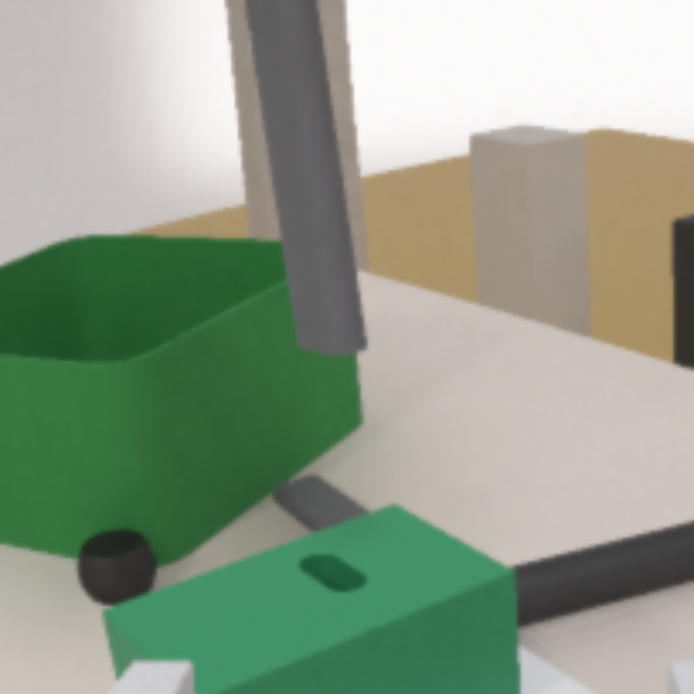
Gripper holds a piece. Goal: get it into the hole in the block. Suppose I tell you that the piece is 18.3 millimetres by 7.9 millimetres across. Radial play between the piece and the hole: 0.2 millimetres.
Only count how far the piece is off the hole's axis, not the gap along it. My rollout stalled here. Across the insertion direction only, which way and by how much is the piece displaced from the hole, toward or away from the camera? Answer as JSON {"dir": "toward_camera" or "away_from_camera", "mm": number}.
{"dir": "away_from_camera", "mm": 5}

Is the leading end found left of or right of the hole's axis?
right

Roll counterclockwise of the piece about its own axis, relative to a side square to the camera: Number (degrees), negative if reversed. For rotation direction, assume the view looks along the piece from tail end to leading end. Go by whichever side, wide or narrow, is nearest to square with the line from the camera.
+29

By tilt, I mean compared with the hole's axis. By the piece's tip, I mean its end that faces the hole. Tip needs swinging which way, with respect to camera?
Away from the camera.

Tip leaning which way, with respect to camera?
Toward the camera.

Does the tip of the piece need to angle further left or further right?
Further left

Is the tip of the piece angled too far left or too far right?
Too far right
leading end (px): (332, 346)
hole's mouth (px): (332, 572)
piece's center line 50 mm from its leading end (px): (292, 82)
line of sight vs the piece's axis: 77°
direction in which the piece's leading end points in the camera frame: [0.12, 0.91, 0.39]
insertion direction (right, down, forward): [0.06, 0.88, 0.47]
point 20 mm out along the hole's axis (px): (321, 480)
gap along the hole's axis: 45 mm
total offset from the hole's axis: 7 mm
